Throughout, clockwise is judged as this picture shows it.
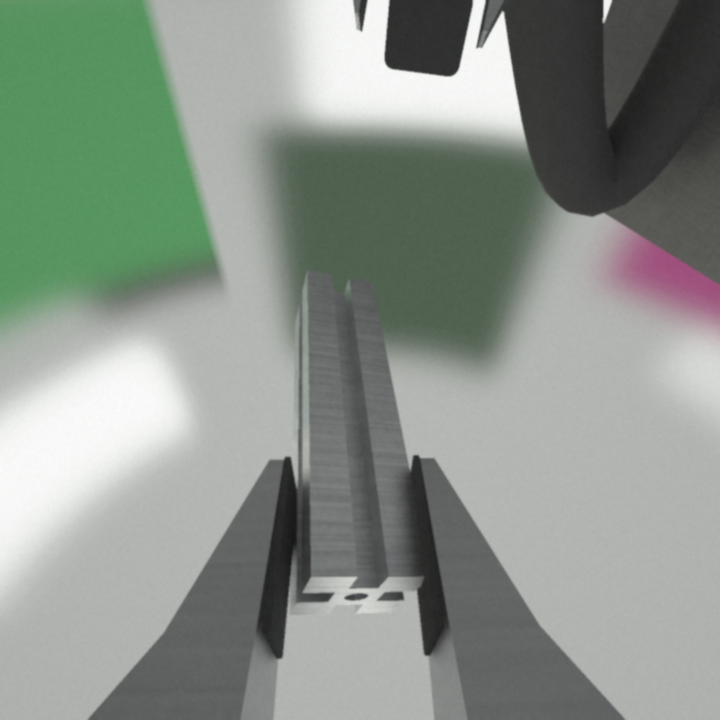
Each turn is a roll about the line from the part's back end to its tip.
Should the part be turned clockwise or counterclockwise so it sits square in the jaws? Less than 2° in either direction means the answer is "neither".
Counterclockwise
